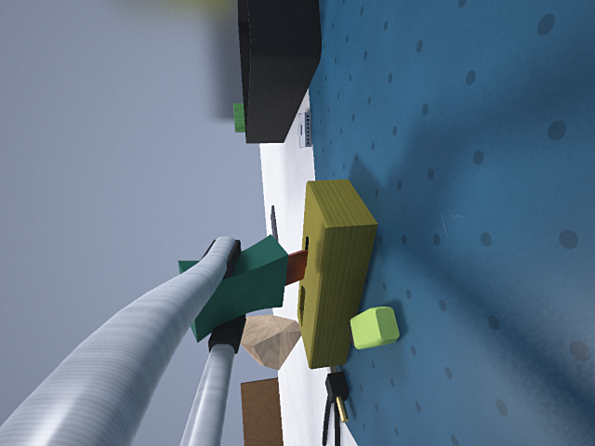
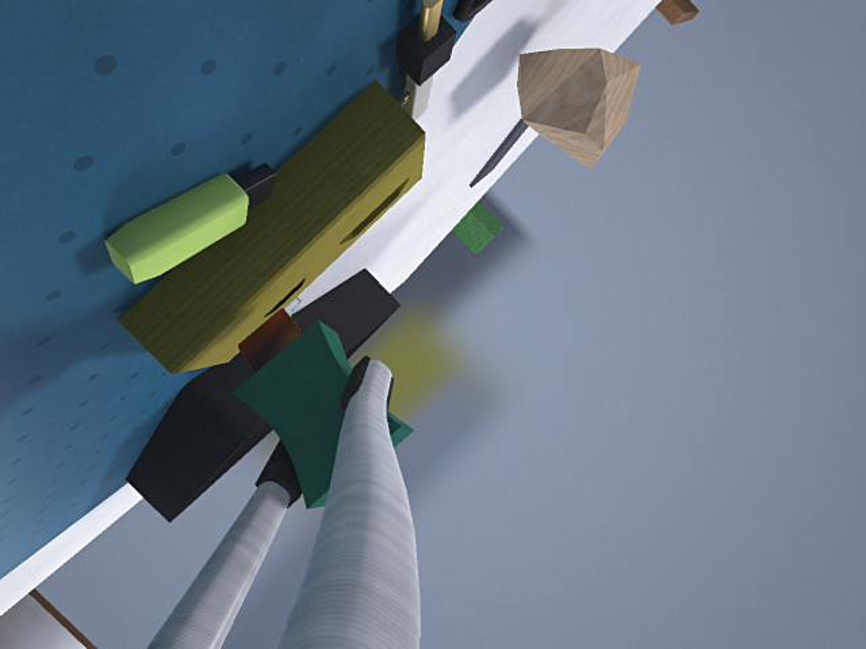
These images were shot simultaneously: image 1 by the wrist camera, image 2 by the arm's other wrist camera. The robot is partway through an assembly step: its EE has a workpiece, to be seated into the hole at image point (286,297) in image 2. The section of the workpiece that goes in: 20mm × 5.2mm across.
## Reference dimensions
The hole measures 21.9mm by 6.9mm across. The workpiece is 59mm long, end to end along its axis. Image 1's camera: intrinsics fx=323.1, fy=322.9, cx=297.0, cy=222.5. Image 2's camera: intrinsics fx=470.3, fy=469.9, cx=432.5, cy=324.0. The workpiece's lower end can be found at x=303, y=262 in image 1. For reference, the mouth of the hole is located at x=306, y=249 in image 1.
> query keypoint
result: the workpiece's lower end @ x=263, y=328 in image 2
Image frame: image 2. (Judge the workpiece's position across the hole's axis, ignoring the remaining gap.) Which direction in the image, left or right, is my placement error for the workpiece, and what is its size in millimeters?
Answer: Left, 13.3 mm
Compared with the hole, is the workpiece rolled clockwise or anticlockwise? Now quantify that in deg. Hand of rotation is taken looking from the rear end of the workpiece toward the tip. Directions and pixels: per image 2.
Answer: 1.4° clockwise
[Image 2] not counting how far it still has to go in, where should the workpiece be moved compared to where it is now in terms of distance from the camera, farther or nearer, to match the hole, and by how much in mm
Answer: farther, 19.1 mm
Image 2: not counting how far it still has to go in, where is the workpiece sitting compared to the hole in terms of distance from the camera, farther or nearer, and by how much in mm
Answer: nearer, 19.1 mm
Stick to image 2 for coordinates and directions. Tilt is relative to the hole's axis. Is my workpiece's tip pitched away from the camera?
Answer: Yes.
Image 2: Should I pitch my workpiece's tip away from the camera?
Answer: No.
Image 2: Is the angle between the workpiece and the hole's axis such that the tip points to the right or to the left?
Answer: Right
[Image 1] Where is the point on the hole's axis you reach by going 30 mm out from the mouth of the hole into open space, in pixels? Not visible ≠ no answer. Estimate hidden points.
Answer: x=255, y=253
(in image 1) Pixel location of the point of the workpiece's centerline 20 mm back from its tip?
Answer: x=269, y=274
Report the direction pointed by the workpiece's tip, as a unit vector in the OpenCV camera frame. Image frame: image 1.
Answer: [0.84, -0.24, 0.49]
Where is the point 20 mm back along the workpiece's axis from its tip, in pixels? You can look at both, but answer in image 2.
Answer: x=294, y=371
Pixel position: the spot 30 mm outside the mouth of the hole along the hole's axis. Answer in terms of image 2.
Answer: x=341, y=353
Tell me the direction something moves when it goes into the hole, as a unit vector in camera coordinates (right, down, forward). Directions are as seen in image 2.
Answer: [-0.69, -0.72, -0.04]
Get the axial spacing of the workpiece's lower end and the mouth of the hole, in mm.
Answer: 6.6
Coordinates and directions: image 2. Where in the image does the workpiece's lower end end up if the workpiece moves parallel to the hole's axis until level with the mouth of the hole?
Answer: x=249, y=314
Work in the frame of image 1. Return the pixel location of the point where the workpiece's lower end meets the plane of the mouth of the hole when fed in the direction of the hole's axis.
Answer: x=315, y=261
